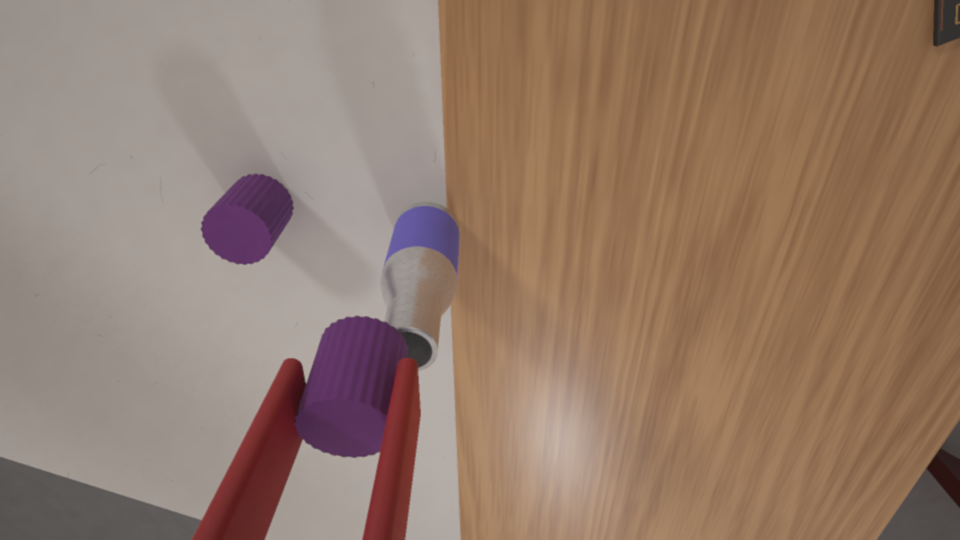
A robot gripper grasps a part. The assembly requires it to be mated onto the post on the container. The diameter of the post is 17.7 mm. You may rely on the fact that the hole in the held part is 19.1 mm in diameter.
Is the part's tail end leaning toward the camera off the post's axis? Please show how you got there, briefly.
If it were straight, the part would be seen about 42° from end-on
It's seen about 48° from end-on
Its tail end leans 48 - 42 = 6° away from the camera, so its leading end points toward the camera
Answer: No

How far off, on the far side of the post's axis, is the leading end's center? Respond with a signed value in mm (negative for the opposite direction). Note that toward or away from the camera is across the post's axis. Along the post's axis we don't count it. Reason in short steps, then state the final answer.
Leading end at (364, 346), post at (407, 350)
Gap along the axis ≈ 3.2 mm
Pushed straight on, it lands at (366, 339)
Its miss has a component of 3.5 px toward the camera
Scale that way ≈ 2.61 px/mm
Offset = 3.5 / 2.61 = 1.3 mm
Answer: -1.3

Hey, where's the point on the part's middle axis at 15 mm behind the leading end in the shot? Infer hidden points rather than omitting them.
(354, 389)

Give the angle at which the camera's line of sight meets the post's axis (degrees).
42°

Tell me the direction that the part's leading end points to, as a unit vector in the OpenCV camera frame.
[0.01, -0.63, 0.78]

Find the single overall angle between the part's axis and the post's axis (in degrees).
6°
